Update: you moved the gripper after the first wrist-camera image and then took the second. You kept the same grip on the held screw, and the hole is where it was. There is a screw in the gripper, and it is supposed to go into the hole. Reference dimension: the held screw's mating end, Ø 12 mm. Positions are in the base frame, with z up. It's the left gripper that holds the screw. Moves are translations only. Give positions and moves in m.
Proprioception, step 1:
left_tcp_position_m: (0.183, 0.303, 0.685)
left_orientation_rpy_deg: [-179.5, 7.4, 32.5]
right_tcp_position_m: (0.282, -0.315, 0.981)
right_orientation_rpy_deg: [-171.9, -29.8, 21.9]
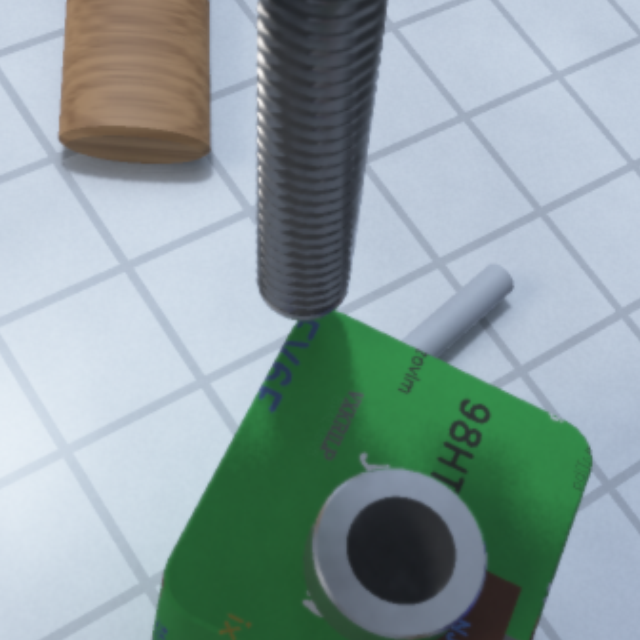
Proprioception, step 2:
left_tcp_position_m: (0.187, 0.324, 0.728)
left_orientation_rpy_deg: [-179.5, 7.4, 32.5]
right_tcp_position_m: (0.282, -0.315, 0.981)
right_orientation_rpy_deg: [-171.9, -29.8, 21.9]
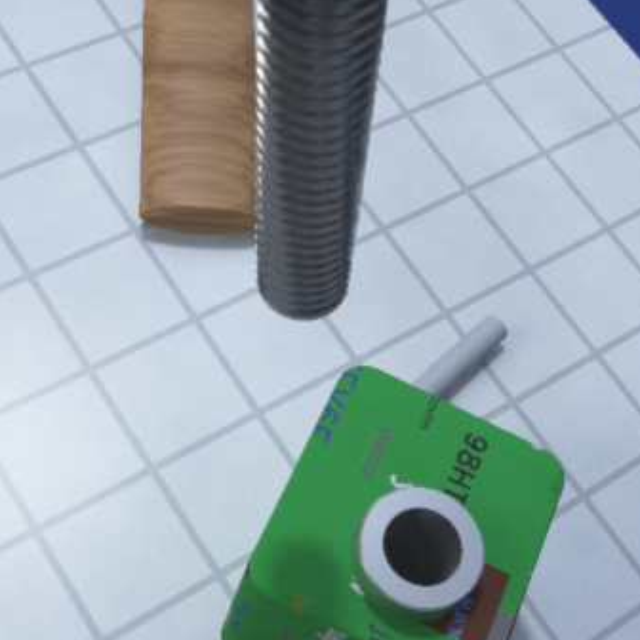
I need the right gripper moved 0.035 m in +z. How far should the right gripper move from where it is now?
(0.000, 0.000, 0.035)
